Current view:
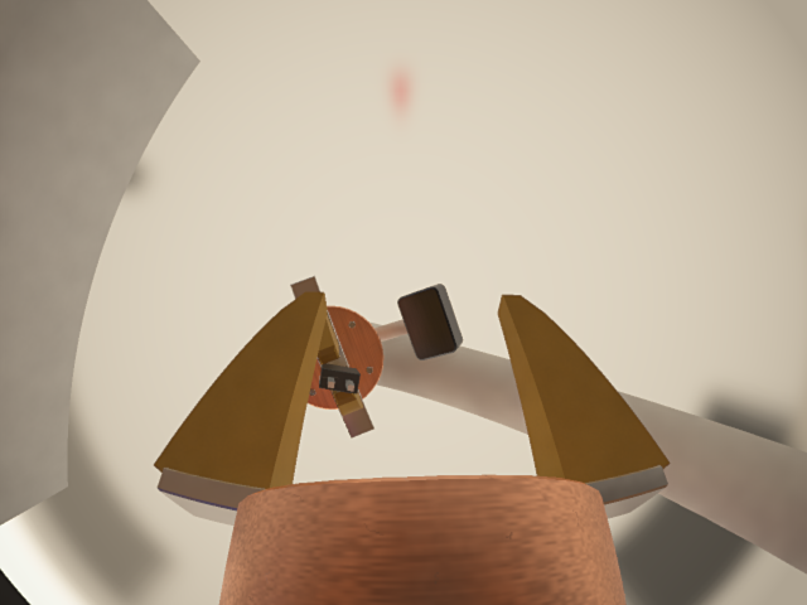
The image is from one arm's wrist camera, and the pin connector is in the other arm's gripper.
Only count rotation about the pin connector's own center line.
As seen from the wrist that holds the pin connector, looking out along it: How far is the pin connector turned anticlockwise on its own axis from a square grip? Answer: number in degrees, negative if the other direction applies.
31.1
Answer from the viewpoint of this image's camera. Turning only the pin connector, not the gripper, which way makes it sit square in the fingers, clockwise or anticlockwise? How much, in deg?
31.1° anticlockwise
